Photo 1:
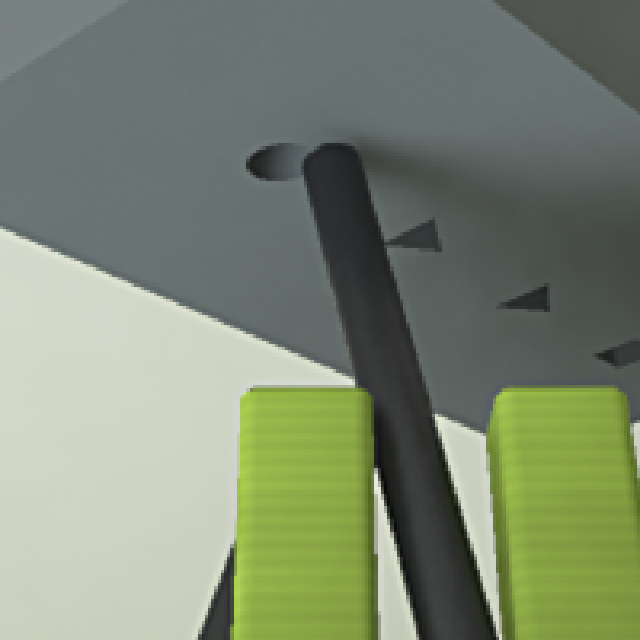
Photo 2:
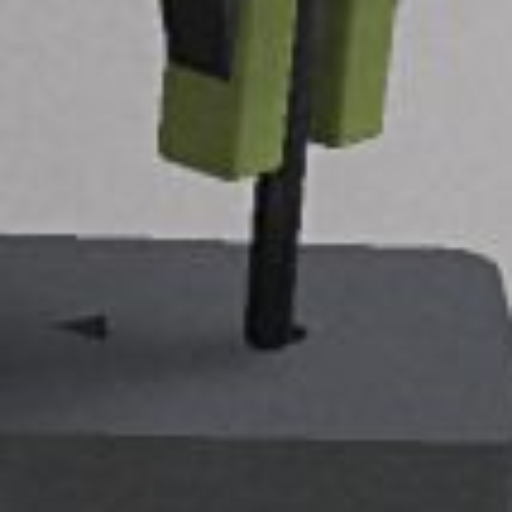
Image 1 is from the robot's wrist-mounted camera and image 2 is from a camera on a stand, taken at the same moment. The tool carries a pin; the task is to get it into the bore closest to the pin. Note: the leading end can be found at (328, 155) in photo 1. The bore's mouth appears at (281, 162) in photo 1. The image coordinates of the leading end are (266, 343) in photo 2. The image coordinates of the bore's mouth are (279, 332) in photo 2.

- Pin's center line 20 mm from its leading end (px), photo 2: (280, 175)
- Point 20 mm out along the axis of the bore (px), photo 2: (285, 150)

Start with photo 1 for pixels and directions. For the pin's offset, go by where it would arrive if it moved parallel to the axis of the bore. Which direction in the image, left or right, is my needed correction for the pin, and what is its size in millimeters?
Left, 4 mm

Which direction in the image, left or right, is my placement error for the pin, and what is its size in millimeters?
Right, 4 mm
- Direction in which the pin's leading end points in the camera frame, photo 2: [-0.18, 0.73, 0.66]
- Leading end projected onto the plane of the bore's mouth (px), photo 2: (266, 347)

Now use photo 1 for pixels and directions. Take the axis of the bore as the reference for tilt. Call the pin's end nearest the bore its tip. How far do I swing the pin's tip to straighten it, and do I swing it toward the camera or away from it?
6.7°, toward the camera

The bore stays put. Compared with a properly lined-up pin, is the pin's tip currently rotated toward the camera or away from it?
The tip is rotated 6.7° away from the camera.
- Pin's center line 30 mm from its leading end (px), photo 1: (419, 493)

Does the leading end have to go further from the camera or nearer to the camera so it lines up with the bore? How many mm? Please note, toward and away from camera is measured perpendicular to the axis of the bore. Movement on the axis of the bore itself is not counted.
Further, 1 mm

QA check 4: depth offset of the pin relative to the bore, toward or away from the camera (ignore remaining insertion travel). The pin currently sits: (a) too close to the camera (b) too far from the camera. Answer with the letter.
a

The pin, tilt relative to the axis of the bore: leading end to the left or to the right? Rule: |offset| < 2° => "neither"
Left

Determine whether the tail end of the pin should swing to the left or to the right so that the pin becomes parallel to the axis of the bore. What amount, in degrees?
Left, 6.1°
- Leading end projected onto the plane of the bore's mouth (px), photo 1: (328, 151)

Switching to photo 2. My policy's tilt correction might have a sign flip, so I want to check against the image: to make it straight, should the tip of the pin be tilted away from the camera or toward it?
The tip should be tilted toward the camera.

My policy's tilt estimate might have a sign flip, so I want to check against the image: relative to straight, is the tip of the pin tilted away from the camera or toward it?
The tip is tilted away from the camera.
